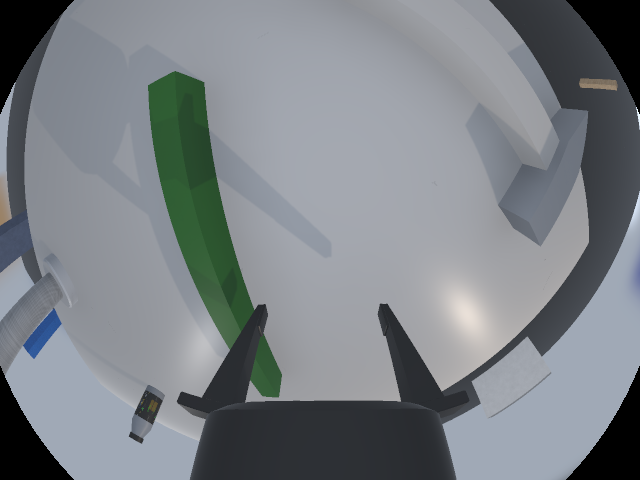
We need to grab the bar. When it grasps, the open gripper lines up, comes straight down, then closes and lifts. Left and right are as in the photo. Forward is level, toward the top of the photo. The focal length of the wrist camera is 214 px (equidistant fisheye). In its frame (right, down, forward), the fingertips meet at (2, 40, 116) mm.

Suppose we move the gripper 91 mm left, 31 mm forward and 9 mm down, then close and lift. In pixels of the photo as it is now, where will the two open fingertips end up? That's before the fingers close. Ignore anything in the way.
(143, 251) and (218, 253)

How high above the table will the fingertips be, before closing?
12 mm

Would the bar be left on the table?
Yes.

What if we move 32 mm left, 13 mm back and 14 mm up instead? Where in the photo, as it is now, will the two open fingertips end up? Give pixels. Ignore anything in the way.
(215, 335) and (321, 343)

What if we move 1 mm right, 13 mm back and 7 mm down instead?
(273, 315) and (374, 314)

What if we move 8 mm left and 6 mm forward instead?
(252, 300) and (367, 301)

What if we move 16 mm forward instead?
(262, 287) and (383, 286)

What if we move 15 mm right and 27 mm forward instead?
(288, 271) and (412, 269)

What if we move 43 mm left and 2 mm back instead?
(204, 305) and (303, 312)
